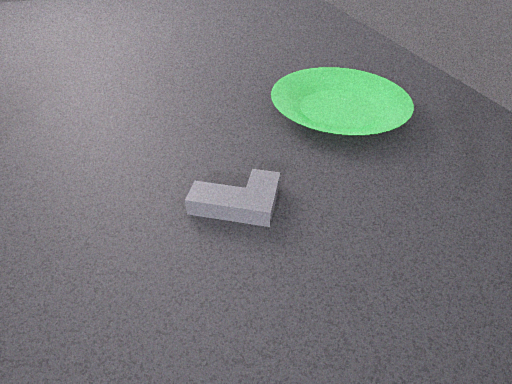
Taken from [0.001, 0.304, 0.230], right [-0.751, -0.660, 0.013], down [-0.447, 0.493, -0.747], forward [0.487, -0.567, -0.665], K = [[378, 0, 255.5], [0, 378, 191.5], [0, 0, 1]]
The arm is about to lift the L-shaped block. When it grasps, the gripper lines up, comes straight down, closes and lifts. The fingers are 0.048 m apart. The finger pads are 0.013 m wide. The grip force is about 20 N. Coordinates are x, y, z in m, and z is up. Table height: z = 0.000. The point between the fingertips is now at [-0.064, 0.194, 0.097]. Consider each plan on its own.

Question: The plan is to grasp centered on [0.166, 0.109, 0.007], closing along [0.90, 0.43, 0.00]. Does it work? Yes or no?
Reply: Yes

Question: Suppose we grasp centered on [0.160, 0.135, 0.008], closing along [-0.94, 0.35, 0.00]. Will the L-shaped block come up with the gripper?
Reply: Yes

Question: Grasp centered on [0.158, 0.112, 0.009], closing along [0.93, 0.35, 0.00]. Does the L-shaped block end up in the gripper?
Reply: Yes.

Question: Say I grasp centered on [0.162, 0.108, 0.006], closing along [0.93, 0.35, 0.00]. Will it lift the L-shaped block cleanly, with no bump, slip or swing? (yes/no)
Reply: yes

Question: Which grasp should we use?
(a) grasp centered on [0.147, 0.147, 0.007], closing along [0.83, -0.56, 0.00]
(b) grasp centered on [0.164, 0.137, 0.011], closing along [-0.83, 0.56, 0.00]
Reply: (b)

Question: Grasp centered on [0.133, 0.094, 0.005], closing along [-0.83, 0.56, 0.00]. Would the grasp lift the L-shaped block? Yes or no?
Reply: No

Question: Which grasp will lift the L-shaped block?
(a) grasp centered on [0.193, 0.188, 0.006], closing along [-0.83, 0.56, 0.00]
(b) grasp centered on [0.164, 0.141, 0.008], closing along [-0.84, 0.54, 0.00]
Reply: (b)
